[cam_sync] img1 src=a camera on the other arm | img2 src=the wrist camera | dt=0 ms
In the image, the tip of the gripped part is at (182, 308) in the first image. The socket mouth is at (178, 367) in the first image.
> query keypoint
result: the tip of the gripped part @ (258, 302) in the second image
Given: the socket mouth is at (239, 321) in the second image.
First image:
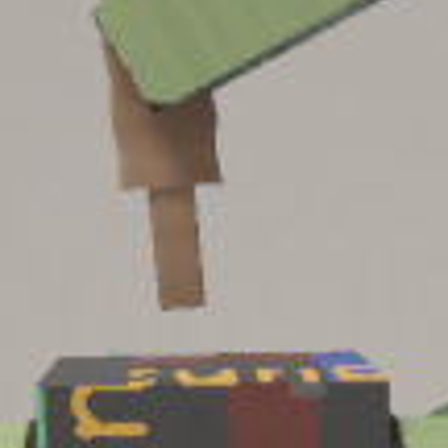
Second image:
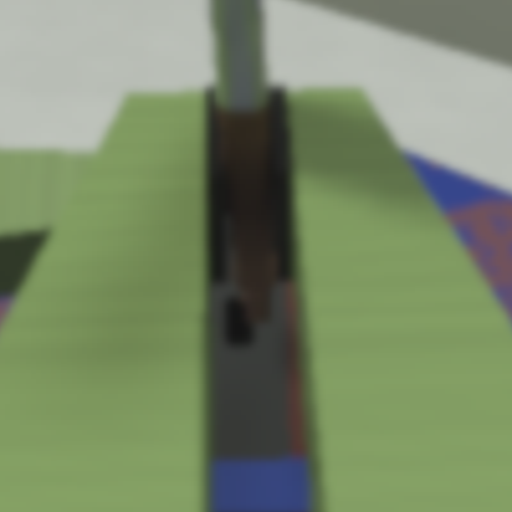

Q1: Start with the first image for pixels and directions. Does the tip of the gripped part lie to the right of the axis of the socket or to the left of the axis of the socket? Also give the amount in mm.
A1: right, 0.7 mm

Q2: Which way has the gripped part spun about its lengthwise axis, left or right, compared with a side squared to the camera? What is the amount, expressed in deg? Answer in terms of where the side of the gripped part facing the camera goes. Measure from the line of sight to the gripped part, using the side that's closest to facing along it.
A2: Hard to tell from this view: somewhere between 26° left and 16° right. A closer look or another angle would help.

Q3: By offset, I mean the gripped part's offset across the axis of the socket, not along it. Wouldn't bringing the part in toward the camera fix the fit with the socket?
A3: Yes

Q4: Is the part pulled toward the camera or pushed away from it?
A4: pushed
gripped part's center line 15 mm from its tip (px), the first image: (168, 165)
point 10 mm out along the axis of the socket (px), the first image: (174, 274)
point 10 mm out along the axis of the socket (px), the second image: (238, 281)
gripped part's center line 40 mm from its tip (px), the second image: (242, 78)
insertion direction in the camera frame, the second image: [-0.10, 0.41, 0.91]
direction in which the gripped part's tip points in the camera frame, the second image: [-0.07, 0.46, 0.88]
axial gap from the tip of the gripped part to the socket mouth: 6.3 mm
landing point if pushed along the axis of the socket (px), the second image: (258, 327)
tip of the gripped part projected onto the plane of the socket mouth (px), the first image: (184, 365)
